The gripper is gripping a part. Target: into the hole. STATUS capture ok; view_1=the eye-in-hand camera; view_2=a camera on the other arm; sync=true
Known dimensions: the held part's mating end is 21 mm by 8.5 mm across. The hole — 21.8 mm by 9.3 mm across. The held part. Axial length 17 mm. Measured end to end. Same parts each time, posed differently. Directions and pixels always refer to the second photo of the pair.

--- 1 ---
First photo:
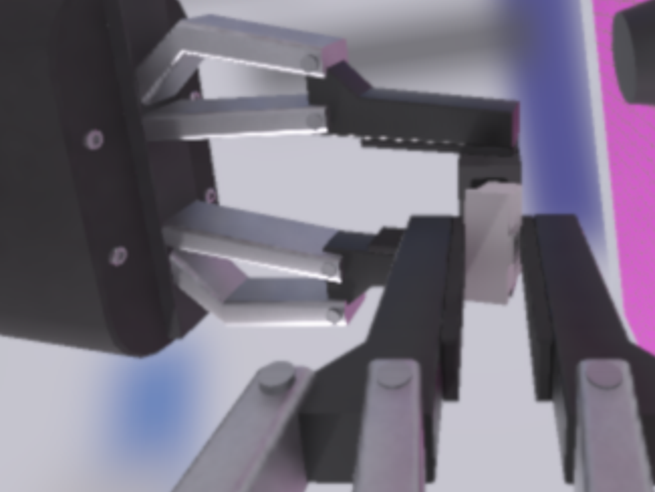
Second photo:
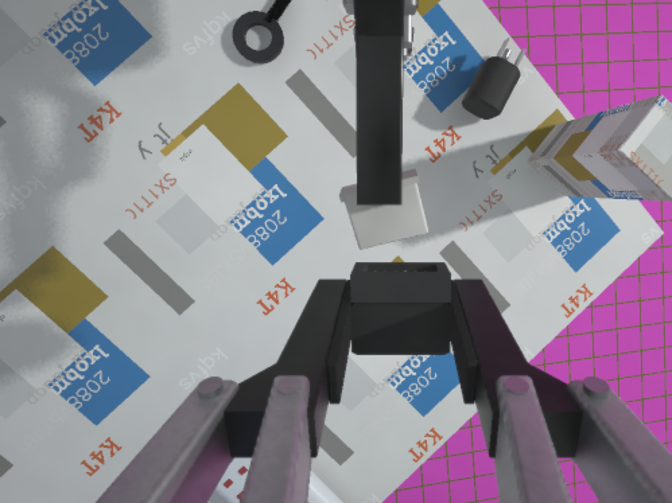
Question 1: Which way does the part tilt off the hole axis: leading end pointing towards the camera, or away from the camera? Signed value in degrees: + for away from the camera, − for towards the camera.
13.8
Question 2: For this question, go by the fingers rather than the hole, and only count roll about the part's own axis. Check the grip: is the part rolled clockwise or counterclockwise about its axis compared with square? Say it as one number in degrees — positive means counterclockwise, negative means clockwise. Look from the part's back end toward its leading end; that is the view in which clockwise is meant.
-1.7
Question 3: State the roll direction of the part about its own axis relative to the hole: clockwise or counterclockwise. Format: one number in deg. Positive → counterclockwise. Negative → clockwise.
0.0
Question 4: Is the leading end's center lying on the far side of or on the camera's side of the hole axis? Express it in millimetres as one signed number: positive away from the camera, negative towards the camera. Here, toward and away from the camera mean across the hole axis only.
2.9
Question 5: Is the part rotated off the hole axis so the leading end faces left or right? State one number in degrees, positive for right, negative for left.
14.3
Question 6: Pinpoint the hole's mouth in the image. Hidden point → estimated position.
(400, 267)
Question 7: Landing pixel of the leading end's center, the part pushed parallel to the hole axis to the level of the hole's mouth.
(393, 265)
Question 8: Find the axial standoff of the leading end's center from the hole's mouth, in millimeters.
8.9 mm

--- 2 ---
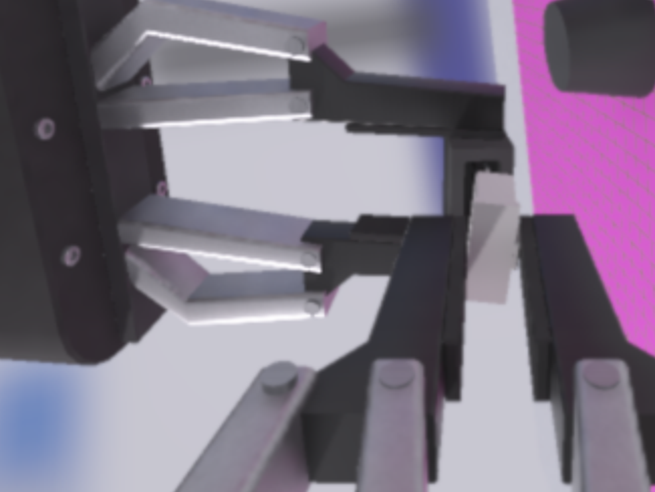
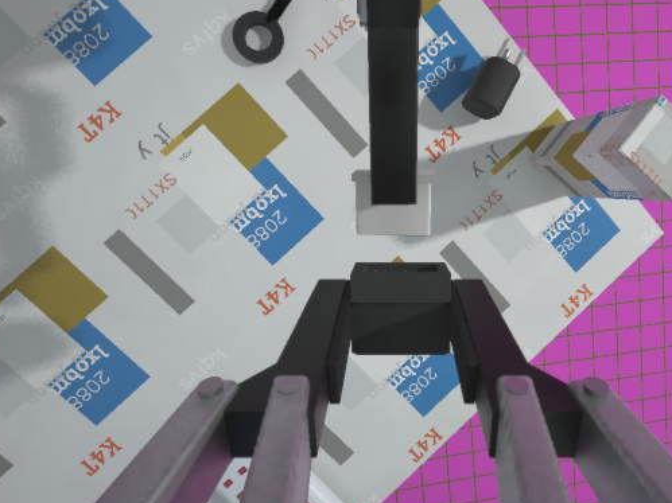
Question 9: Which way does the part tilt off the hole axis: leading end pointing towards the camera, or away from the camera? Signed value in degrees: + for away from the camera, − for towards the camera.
8.6
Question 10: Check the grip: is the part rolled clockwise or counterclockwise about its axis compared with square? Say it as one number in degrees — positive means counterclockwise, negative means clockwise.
-7.3
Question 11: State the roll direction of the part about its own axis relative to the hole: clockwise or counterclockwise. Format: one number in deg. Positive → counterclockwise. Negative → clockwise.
-5.1
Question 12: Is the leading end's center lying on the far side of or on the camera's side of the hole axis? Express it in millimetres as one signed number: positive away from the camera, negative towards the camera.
0.1
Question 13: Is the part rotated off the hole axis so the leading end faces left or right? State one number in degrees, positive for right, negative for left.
0.2
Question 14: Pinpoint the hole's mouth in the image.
(400, 267)
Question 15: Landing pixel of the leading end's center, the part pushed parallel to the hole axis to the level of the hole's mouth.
(394, 267)
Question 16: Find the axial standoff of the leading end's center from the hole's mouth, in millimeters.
10.9 mm

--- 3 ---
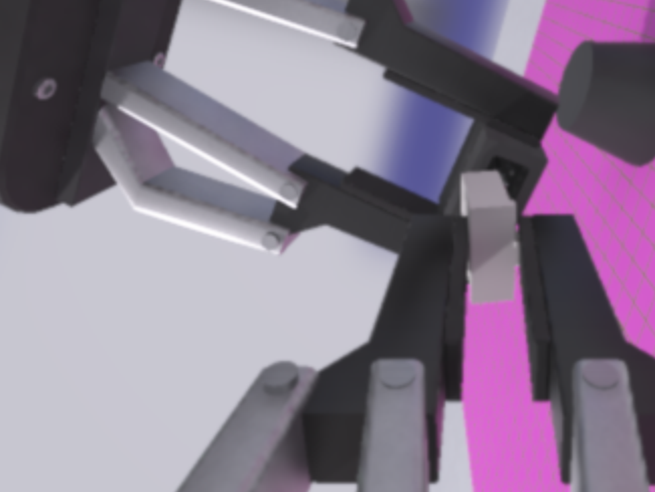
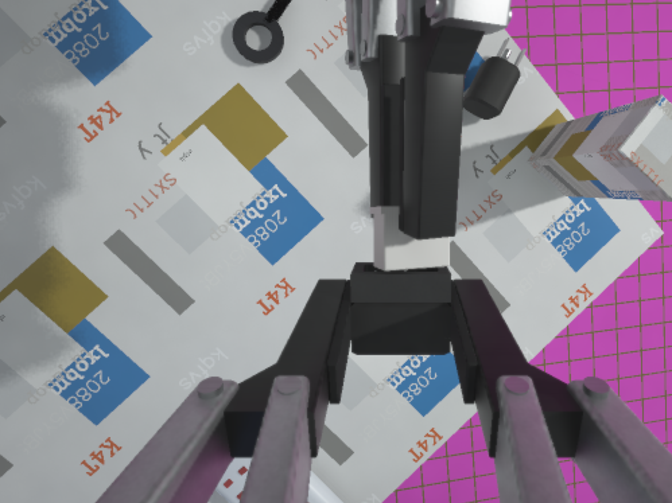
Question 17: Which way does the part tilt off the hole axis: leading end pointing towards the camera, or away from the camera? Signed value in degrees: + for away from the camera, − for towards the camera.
-4.9
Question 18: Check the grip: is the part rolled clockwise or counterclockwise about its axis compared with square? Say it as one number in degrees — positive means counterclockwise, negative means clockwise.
-0.2
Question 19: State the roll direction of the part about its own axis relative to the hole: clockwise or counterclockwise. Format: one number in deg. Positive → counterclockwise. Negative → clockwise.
24.0
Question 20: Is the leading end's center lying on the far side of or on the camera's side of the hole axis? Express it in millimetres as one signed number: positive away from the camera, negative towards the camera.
-1.7
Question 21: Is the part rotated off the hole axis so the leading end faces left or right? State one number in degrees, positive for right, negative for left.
0.4
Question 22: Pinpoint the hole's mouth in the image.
(400, 267)
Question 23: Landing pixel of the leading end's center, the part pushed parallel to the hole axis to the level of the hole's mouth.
(411, 269)
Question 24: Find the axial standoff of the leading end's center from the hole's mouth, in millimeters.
0.8 mm

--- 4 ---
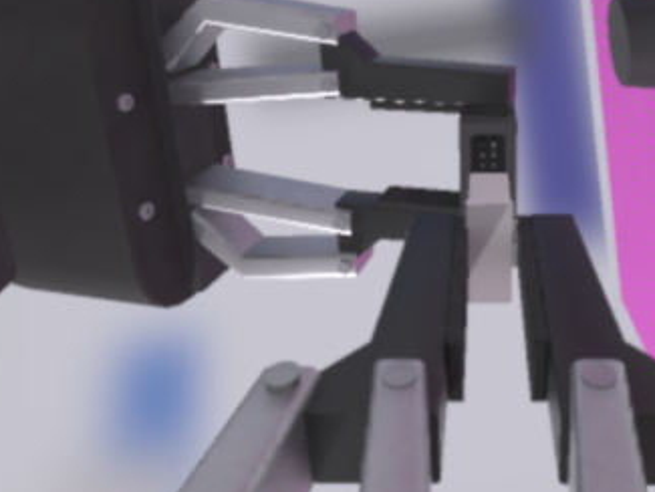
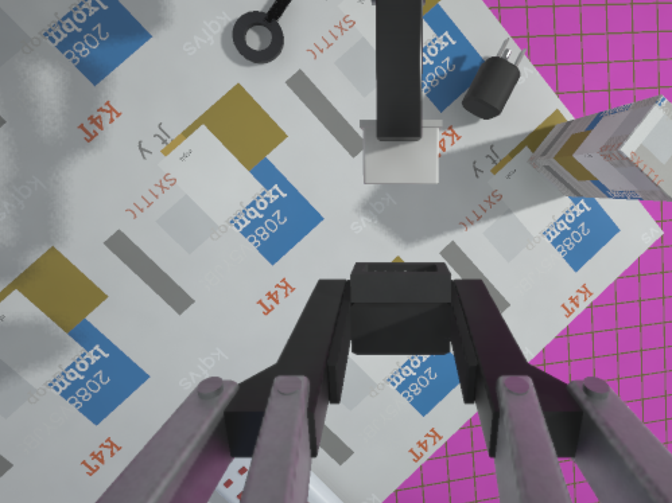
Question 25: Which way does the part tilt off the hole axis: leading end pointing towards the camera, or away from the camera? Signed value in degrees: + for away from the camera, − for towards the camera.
0.0
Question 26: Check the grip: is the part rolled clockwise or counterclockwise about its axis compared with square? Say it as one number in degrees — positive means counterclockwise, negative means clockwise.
0.0
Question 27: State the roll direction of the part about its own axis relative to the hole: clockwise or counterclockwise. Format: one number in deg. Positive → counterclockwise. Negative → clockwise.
0.0
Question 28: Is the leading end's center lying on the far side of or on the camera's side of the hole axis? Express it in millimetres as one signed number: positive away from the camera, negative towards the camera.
0.0
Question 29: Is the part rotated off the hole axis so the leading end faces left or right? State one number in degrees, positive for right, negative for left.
0.0
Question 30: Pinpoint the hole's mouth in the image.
(400, 267)
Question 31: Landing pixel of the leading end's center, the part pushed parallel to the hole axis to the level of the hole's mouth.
(400, 267)
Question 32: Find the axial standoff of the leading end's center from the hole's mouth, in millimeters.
24.8 mm

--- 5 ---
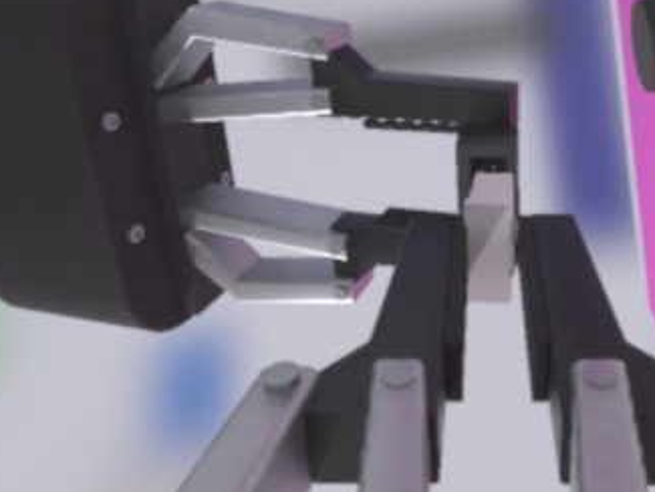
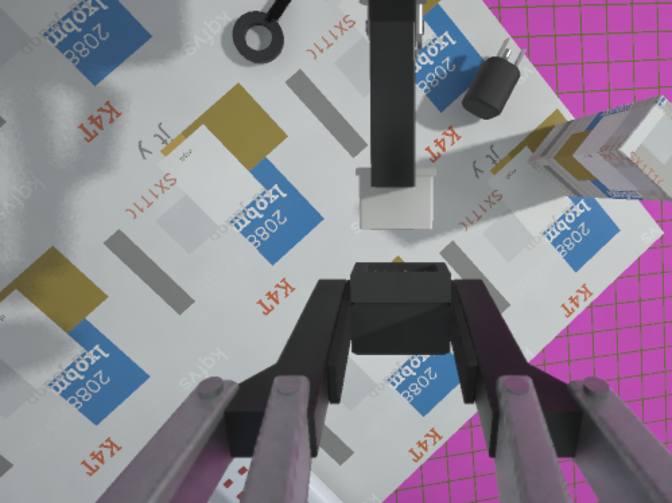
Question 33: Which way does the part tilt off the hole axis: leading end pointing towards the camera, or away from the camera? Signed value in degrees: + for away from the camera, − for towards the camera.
2.9
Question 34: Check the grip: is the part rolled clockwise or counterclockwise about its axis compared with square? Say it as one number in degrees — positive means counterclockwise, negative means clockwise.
0.0
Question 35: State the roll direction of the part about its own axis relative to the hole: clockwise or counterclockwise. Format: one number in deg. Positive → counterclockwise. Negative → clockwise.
-1.0
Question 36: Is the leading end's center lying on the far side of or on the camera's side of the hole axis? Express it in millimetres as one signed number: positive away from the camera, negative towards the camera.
1.9
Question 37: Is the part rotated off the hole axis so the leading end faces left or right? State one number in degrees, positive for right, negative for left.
0.0
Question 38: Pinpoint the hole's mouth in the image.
(400, 267)
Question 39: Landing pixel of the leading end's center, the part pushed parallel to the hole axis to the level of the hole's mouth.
(396, 266)
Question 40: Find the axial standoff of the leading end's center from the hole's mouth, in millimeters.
11.9 mm

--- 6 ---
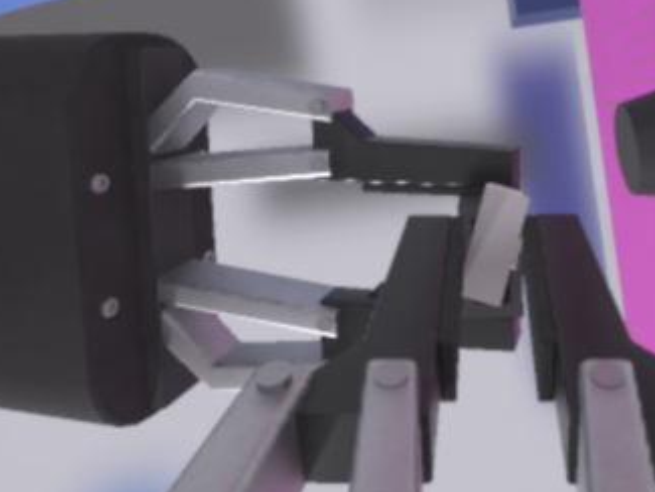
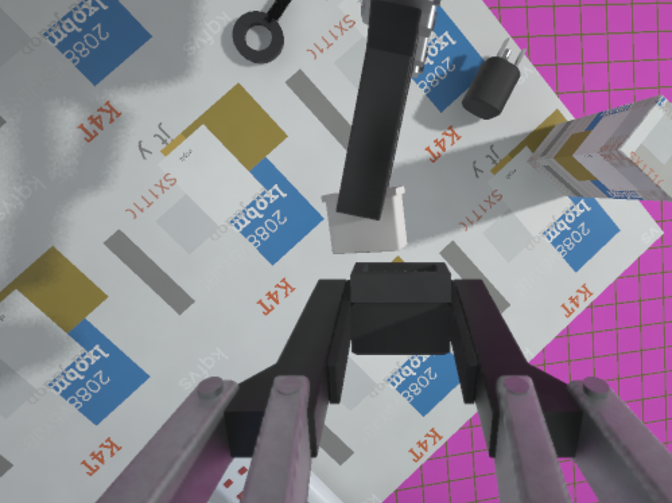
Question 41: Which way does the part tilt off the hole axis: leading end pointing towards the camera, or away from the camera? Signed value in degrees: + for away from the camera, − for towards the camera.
0.3
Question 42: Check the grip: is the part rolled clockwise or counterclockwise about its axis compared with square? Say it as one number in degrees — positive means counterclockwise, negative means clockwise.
-15.9
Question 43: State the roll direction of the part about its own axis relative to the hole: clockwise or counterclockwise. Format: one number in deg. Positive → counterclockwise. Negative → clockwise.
-16.0
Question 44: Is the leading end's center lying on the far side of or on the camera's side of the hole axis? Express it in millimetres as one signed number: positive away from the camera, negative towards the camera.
0.8
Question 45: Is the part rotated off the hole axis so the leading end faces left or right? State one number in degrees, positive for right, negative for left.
6.5
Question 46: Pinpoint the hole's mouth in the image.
(400, 267)
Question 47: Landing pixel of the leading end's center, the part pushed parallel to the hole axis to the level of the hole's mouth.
(370, 267)
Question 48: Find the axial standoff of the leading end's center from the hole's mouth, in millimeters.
5.3 mm
